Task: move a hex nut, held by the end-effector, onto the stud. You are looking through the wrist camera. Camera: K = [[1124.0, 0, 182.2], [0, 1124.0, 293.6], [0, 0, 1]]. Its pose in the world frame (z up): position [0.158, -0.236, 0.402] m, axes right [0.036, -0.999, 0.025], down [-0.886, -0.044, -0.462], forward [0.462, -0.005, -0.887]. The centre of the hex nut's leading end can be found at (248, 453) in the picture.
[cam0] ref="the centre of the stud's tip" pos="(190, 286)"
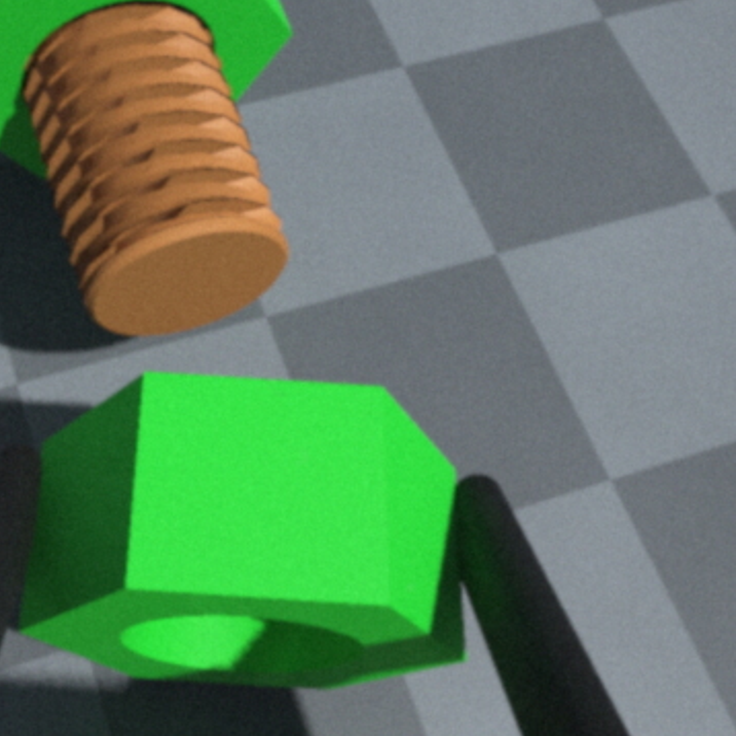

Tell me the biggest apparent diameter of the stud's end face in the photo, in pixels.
199 px
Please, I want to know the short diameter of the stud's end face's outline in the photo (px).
88 px
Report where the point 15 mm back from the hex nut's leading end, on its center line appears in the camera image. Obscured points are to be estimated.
(243, 592)
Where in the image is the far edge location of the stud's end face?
(203, 325)
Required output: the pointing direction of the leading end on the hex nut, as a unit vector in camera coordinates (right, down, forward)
[0.06, -0.87, 0.49]
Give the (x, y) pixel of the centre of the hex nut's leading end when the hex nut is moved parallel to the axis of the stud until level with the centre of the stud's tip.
(201, 311)
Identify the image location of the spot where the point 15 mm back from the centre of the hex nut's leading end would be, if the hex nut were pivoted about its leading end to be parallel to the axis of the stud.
(293, 588)
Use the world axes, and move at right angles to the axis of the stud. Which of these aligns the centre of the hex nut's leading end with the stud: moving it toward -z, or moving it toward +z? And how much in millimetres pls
+z, 6.9 mm
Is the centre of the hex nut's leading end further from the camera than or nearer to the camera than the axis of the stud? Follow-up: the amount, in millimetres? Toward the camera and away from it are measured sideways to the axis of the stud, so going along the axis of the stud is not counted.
Further, 7.0 mm
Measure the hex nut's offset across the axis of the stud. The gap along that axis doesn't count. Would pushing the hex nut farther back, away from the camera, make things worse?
Yes
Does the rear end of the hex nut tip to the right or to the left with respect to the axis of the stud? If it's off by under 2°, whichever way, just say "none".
Left
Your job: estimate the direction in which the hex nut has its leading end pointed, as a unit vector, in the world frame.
[1.00, -0.02, -0.03]
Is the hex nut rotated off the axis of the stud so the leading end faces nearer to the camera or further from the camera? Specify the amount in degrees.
Further, 6°
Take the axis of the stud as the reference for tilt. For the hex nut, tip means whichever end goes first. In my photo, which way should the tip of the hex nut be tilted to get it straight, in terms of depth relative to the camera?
Toward the camera
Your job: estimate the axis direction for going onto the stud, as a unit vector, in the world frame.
[0.95, 0.31, 0.00]
